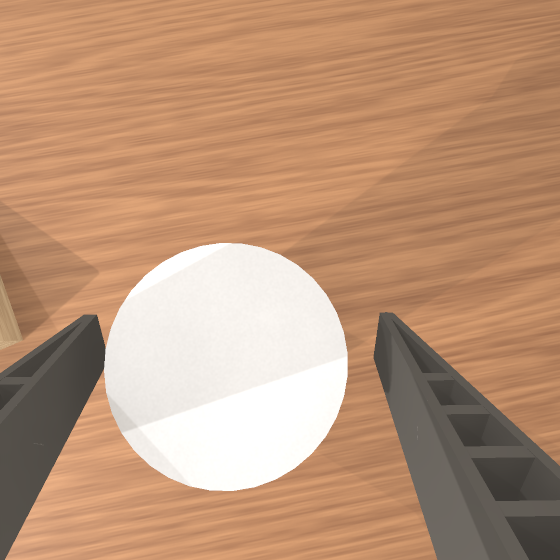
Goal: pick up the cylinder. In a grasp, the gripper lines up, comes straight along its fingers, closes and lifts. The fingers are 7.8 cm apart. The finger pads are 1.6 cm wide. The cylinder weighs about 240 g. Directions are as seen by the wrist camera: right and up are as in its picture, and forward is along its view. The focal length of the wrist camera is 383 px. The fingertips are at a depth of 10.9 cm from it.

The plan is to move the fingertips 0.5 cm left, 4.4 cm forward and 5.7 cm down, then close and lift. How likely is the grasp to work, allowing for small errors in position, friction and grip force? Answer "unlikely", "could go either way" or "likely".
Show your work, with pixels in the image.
Open fingertips: (142, 462) and (337, 460)
Their height above the table: 3.6 cm
Way in: clear.
Between the pads: nothing. They close 1.2 cm to the side of it.
Answer: unlikely

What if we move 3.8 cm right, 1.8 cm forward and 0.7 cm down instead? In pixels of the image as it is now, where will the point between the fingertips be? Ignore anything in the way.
(359, 349)

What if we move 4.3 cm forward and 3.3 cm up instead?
(251, 236)

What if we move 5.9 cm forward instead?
(254, 316)
